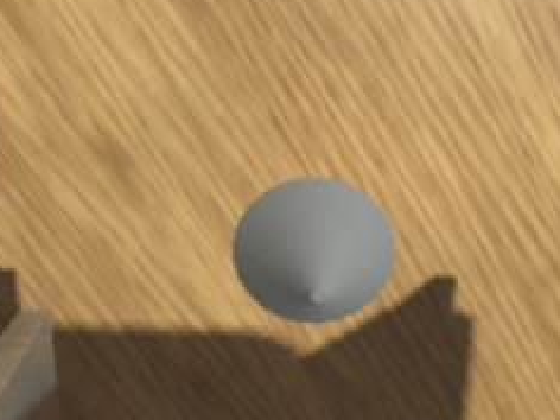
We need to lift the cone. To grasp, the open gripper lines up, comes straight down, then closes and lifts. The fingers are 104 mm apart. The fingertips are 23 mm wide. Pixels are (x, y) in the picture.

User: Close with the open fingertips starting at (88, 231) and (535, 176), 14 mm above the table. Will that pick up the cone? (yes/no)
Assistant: no
